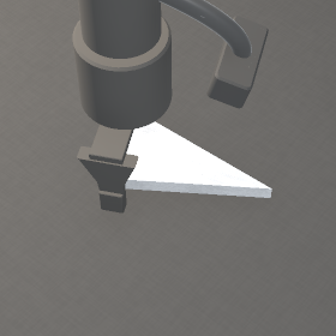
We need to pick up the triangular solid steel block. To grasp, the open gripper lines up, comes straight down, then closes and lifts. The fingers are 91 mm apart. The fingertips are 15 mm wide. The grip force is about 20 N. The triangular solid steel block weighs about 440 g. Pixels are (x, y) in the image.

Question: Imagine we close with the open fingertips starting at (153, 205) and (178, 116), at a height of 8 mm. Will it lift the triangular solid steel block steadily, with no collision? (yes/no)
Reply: yes
